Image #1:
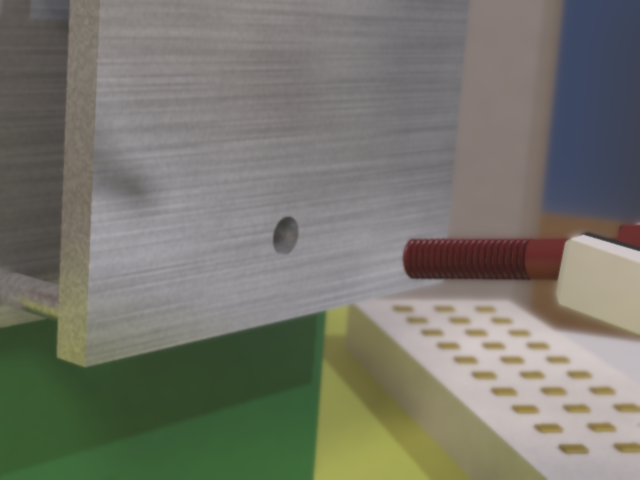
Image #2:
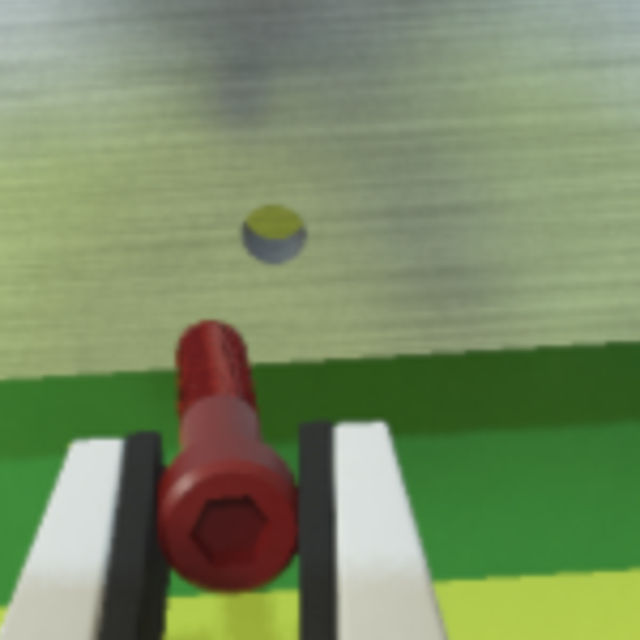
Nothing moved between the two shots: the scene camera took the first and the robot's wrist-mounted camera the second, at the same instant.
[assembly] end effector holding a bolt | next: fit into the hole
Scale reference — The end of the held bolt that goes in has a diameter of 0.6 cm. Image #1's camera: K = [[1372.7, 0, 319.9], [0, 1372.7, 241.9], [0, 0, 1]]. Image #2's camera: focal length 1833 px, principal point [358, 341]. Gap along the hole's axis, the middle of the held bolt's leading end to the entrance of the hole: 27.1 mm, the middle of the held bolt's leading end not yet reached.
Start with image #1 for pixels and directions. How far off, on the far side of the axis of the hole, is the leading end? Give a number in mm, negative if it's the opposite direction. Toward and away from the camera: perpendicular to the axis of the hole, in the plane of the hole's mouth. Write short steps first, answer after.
Image #1: leading end at [412, 258], hole at [285, 235]
Image #2: leading end at [211, 352], hole at [273, 234]
Let g be the gap along the axis, d the offset away from image #1's camera, and s the offset downward in image #1
s ≈ -0.9 mm
In image #1 it looks 18.2 mm out along the axis: 0.78 g + 0.62 d = 18.2
In image #2 it looks -4.7 mm across the axis (right is positive): 0.99 d - 0.13 s = -4.7
Solving: g = 27.2 mm, d = -4.9 mm
=> -4.9
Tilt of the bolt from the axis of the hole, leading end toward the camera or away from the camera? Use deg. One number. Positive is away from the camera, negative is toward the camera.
-3
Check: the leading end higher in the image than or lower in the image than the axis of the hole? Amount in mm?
higher, 0.9 mm
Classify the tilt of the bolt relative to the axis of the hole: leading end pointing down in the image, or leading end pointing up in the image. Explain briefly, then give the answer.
Leading end at [412, 258]
20 mm back along its center line: [542, 259]
If it were straight, that would be at [534, 286]
The difference has a component of 28.5 px up in the image
At about 7.48 px/mm, that's 28.5 / 7.48 = 3.8 mm
Its rear end leans asin(3.8 / 20) = 11° that way, so its leading end points down in the image
=> down
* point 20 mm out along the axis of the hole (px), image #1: [388, 259]
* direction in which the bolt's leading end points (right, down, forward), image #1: [-0.84, 0.00, 0.55]
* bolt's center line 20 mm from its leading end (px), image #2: [220, 438]
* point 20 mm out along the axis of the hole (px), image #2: [269, 331]
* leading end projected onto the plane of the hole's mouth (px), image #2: [225, 218]
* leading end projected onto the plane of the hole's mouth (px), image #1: [268, 226]
